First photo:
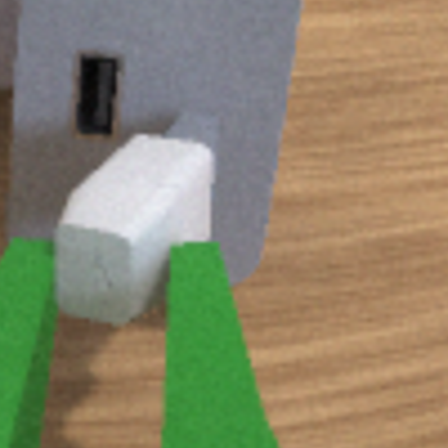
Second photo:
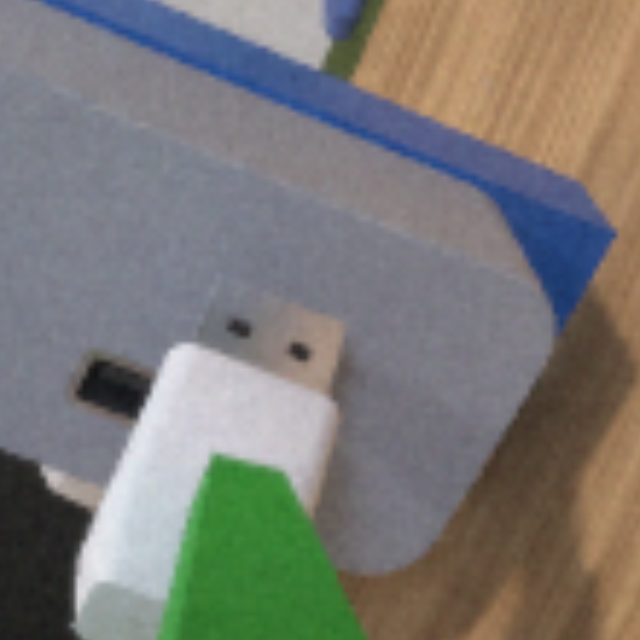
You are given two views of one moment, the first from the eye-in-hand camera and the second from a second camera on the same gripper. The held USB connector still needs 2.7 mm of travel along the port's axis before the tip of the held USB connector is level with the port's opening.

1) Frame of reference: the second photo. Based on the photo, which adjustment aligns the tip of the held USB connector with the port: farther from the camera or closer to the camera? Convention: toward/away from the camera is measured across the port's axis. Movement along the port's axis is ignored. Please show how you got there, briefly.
The second photo: tip at [276, 315], port at [146, 400]
The first photo: tip at [200, 155], port at [96, 96]
Let g be the gap along the axis, d the offset away from the second photo's camera, and s the offset to the right in the second photo
s ≈ 11.7 mm
In the second photo it looks -7.7 mm out along the axis: 0.51 g + 0.86 d - 0.08 s = -7.7
In the first photo it looks 14.2 mm across the axis (right is positive): -0.86 d + 0.51 s = 14.2
Solving: g = 2.9 mm, d = -9.6 mm
=> Farther
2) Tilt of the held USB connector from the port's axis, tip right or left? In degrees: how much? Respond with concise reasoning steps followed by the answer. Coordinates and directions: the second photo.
Tip at [276, 315]
10 mm back along its center line: [248, 392]
If it were straight, that would be at [284, 372]
The difference has a component of 35.5 px left
At about 12.55 px/mm, that's 35.5 / 12.55 = 2.8 mm
Its tail end leans asin(2.8 / 10) = 16° that way, so its tip points right
=> Right, 16 deg
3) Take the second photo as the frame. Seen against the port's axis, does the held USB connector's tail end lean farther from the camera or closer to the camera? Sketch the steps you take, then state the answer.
Tip at [276, 315]
10 mm back along its center line: [248, 392]
If it were straight, that would be at [284, 372]
The difference has a component of 22.8 px farther from the camera
At about 10.7 px/mm, that's 22.8 / 10.7 = 2.1 mm
Its tail end leans asin(2.1 / 10) = 12° that way, so its tip points closer to the camera
=> Farther
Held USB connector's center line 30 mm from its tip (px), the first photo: [113, 253]
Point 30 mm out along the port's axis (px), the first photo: [73, 234]
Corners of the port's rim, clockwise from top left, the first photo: [81, 54], [118, 58], [111, 136], [75, 132]
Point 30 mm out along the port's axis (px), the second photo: [138, 607]
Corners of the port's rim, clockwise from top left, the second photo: [94, 355], [219, 403], [197, 443], [73, 396]
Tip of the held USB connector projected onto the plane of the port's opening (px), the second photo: [274, 301]
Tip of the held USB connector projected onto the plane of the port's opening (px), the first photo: [200, 144]
